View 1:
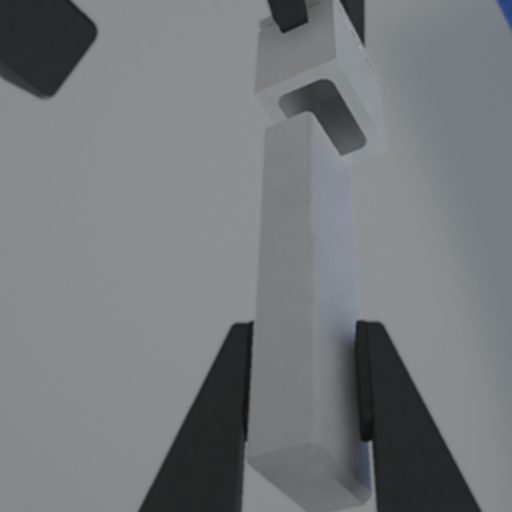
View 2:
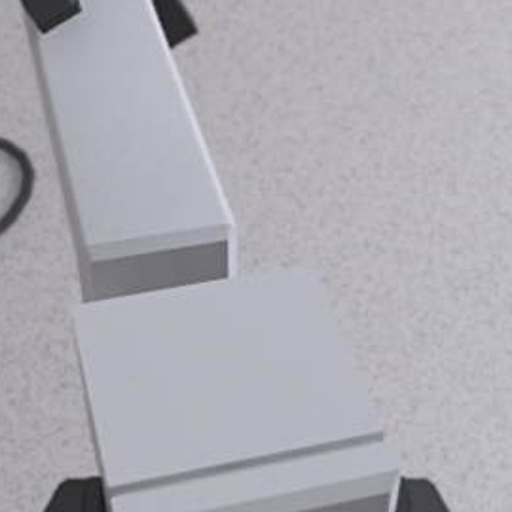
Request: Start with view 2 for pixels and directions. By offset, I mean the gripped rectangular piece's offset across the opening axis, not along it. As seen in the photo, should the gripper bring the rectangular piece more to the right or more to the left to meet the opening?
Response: It should bring it more to the right.
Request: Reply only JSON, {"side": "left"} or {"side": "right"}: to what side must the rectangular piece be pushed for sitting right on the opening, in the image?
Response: {"side": "right"}
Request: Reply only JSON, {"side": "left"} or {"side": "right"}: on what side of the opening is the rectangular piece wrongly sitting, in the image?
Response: {"side": "left"}
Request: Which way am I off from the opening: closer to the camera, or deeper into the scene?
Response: Closer to the camera.
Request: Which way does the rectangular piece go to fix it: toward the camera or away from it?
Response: Away from the camera, 2.6 mm.
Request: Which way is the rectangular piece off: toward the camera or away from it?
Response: Toward the camera, 2.6 mm.
